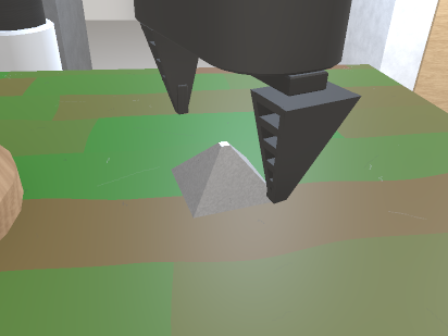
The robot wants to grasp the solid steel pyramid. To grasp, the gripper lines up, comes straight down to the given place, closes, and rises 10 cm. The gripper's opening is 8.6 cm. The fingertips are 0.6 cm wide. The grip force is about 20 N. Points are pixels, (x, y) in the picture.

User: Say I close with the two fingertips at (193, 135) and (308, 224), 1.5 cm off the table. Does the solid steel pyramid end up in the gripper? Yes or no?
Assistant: No
